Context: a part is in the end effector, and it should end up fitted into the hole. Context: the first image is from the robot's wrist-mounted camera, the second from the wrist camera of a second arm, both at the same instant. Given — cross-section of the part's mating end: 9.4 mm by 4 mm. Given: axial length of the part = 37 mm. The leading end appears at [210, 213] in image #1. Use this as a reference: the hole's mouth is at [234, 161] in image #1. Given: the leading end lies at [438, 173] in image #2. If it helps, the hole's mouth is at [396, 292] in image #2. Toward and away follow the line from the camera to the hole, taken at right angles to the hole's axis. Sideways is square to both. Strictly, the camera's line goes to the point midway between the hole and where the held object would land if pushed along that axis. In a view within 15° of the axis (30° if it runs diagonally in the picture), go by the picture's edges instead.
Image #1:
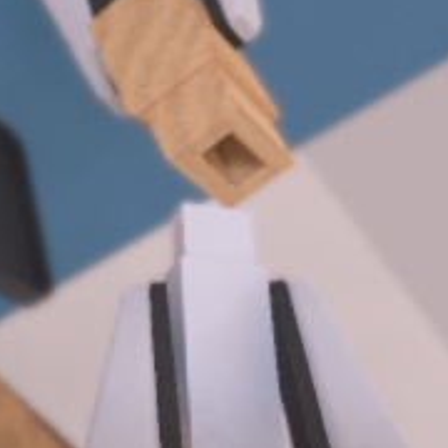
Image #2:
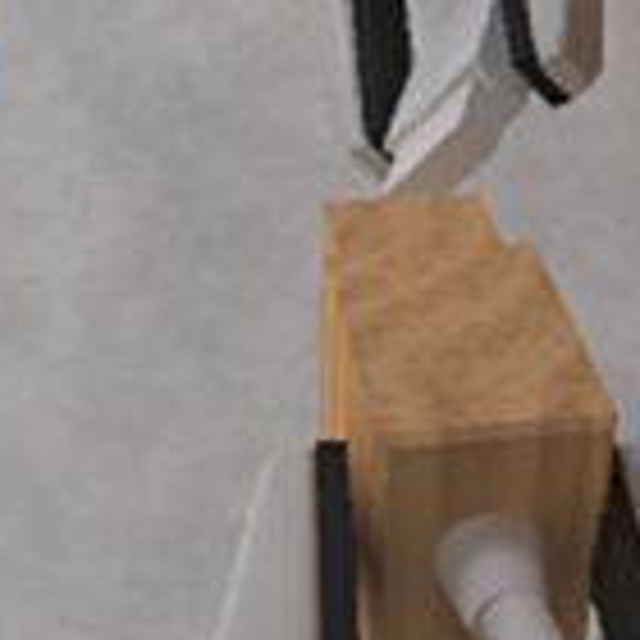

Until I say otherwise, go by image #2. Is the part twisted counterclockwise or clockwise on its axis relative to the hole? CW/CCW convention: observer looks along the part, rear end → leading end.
counterclockwise
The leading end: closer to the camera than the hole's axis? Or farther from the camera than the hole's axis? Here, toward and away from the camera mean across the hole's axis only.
closer
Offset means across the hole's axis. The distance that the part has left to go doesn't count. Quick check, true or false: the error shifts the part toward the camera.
True
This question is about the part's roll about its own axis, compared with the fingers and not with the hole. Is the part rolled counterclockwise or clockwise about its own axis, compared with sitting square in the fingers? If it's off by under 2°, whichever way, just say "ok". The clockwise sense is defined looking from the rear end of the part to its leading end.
clockwise
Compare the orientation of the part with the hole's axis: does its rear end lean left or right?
right
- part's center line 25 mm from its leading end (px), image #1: [224, 402]
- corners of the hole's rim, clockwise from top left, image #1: [199, 156], [231, 132], [267, 167], [236, 189]
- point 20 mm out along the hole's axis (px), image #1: [297, 273]
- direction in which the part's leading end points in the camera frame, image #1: [0.00, -0.89, 0.47]
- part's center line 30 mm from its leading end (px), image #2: [487, 21]
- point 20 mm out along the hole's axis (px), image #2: [352, 167]
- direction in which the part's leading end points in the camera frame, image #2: [-0.24, 0.55, -0.80]
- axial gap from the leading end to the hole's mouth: 8.7 mm
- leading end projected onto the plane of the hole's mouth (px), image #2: [462, 229]
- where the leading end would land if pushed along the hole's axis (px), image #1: [186, 166]
